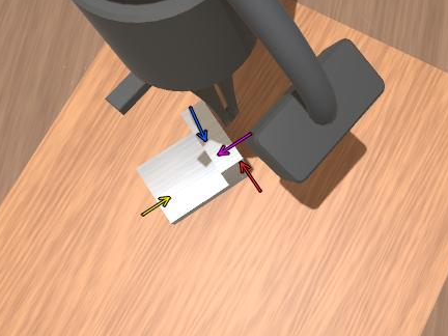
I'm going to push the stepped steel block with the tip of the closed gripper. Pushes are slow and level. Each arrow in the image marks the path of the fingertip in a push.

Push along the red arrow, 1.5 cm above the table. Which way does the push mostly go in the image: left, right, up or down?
up

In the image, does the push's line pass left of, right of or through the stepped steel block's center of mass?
Right of it

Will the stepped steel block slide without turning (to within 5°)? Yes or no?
No
